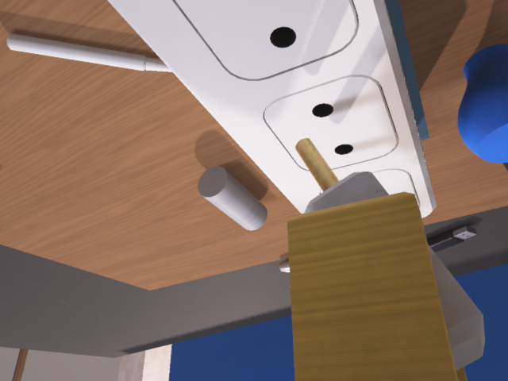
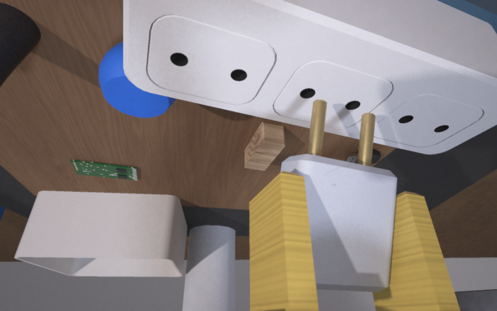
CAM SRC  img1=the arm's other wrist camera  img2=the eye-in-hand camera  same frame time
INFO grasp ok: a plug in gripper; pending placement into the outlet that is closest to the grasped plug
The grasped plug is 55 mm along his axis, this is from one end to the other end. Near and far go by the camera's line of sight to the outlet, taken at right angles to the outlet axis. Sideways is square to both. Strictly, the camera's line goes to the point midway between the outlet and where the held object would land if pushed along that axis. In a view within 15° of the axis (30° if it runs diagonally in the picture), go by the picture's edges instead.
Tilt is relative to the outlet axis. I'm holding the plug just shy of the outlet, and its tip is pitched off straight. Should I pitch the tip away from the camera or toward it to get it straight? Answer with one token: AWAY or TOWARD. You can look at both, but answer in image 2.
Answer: AWAY
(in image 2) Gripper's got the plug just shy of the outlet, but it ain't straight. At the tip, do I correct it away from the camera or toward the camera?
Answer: Away
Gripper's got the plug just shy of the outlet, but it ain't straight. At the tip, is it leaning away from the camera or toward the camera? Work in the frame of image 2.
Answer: Toward
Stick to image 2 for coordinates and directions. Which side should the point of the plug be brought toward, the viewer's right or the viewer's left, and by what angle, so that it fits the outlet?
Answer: The viewer's left, 16°
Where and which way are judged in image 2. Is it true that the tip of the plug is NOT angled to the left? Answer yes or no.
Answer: yes
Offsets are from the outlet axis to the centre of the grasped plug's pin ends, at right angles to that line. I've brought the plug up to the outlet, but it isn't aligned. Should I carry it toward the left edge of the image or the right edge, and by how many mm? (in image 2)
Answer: The left edge, 4.1 mm
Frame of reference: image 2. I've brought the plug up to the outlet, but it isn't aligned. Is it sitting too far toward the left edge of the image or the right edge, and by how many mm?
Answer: The right edge, 4.1 mm
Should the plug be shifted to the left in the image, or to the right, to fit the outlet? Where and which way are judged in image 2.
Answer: It should be shifted to the left.
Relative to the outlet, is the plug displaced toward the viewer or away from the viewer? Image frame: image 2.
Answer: Toward the viewer
